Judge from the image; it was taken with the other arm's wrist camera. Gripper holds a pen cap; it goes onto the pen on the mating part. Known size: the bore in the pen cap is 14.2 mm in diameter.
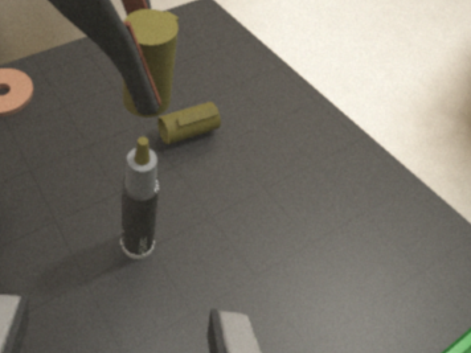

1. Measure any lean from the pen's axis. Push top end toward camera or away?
away
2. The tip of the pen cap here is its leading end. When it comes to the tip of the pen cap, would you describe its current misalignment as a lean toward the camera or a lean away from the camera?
Away
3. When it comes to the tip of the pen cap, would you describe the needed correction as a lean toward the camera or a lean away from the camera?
Toward
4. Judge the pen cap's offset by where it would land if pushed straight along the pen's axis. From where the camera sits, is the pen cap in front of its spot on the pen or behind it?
in front
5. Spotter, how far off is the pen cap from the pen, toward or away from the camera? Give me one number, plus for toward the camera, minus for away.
+1.3 mm
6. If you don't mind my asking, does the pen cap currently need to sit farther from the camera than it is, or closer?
farther
